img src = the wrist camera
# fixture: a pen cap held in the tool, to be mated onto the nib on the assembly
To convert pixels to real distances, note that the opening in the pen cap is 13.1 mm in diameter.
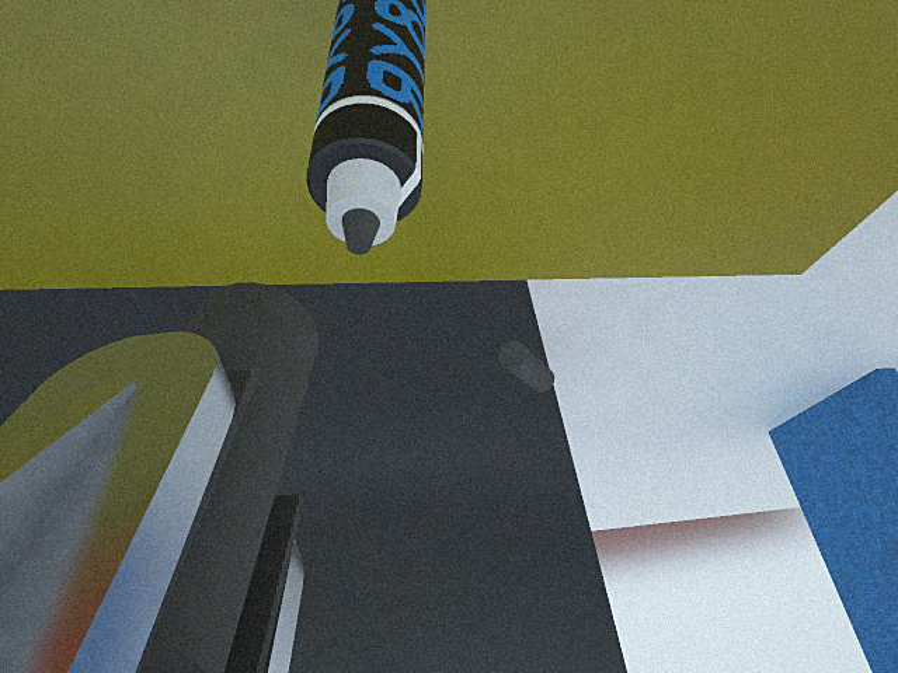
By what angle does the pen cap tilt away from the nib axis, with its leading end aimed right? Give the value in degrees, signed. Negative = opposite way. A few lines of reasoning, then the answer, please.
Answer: Leading end at (258, 334)
10 mm back along its center line: (237, 379)
If it were straight, that would be at (244, 398)
The difference has a component of 8.1 px left
At about 8.4 px/mm, that's 8.1 / 8.4 = 1.0 mm
Its rear end leans asin(1.0 / 10) = 6° that way, so its leading end points right
Final answer: +6
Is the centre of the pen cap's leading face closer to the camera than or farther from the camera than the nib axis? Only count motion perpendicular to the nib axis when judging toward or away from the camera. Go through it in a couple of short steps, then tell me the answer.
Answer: Leading end at (258, 334), nib at (358, 246)
Gap along the axis ≈ 15.7 mm
Pushed straight on, it lands at (275, 248)
Its miss has a component of 16.6 px farther from the camera
Scale that way ≈ 4.48 px/mm
Offset = 16.6 / 4.48 = 3.7 mm
Final answer: farther
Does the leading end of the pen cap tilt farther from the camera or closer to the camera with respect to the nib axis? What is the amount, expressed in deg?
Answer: farther, 21 deg
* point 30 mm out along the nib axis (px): (340, 428)
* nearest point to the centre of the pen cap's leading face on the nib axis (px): (349, 332)
